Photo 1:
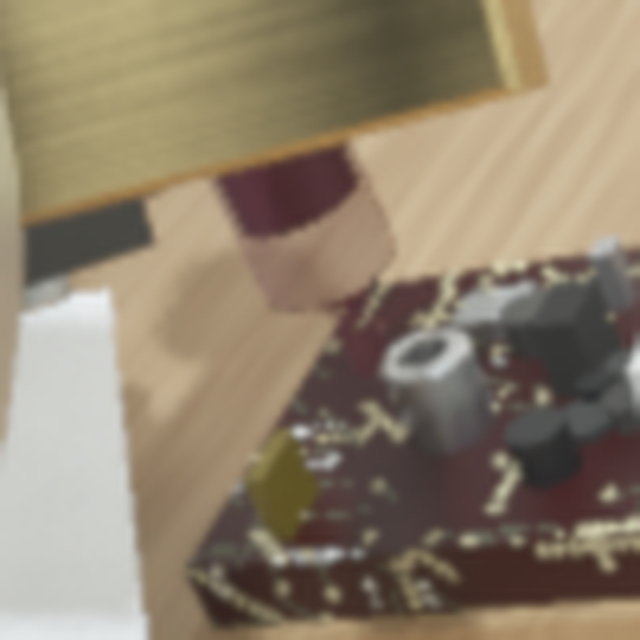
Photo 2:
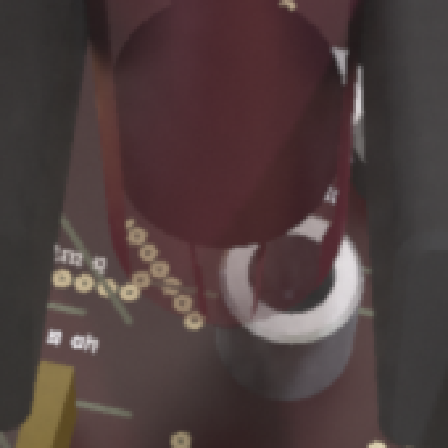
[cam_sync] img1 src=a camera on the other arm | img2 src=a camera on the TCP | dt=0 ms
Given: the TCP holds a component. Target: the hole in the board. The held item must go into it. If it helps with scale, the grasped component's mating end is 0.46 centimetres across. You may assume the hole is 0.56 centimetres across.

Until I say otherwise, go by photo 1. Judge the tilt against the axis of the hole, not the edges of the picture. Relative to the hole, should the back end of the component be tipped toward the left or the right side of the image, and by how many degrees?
Toward the right side, 2 degrees
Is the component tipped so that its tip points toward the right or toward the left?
Its tip points toward the right.
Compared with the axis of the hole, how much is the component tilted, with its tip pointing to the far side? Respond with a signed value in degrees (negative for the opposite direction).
-1
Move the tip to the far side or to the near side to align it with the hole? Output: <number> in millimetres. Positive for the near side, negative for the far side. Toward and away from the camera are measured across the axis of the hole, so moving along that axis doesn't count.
-1.1
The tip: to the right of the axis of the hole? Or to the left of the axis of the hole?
Left
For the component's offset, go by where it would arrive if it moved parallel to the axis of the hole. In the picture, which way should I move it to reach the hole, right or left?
right
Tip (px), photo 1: (376,365)
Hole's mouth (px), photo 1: (422,352)
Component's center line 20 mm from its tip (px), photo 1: (293,190)
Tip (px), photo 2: (228,301)
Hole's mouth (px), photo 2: (291,273)
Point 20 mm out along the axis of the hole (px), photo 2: (310,107)
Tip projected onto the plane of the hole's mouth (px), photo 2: (227,310)
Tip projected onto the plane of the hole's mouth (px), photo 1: (380,376)
